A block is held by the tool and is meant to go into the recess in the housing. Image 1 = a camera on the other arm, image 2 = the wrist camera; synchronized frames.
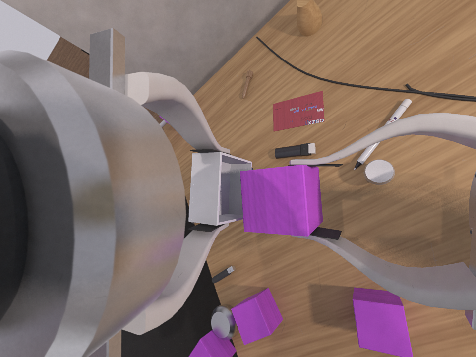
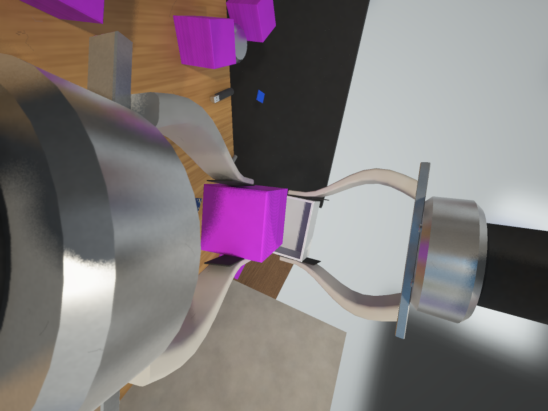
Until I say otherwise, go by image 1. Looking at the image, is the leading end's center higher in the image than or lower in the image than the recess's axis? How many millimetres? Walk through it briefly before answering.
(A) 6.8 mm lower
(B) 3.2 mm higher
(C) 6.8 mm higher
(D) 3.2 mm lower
Leading end at [255, 198], recess at [237, 188]
Gap along the axis ≈ 9.3 mm
Pushed straight in, it lands at [245, 197]
Its miss has a component of 8.1 px toward the bottom of the picture
Scale that way ≈ 1.2 px/mm
Offset = 8.1 / 1.2 = 6.8 mm
=> A
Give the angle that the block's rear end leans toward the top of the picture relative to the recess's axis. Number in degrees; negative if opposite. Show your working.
Leading end at [255, 198]
30 mm back along its center line: [289, 197]
If it were straight, that would be at [290, 200]
The difference has a component of 3.0 px toward the top of the picture
At about 1.29 px/mm, that's 3.0 / 1.29 = 2.3 mm
Its rear end leans asin(2.3 / 30) = 4° that way, so its leading end points toward the bottom of the picture
=> 4
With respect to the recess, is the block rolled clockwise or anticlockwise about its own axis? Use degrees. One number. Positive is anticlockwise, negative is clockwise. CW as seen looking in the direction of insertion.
5
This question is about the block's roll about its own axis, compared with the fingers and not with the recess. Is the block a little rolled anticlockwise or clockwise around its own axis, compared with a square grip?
Clockwise
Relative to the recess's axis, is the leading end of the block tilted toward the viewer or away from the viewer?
Away
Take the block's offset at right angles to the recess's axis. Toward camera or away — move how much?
16.2 mm toward the camera.
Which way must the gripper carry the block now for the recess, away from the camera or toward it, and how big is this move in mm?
Toward the camera, 16.2 mm.
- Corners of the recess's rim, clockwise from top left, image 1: [222, 154], [251, 163], [249, 216], [218, 222]
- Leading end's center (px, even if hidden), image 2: [259, 212]
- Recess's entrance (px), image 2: [279, 224]
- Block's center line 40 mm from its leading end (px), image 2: [237, 220]
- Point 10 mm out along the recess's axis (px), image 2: [274, 225]
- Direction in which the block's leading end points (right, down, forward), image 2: [0.30, -0.09, 0.95]
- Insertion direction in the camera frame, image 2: [0.35, 0.00, 0.94]
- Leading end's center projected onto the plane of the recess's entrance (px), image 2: [264, 212]
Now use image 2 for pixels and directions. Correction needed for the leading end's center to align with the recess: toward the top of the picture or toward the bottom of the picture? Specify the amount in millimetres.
Down, 12.6 mm
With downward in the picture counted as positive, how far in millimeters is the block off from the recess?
-12.6 mm
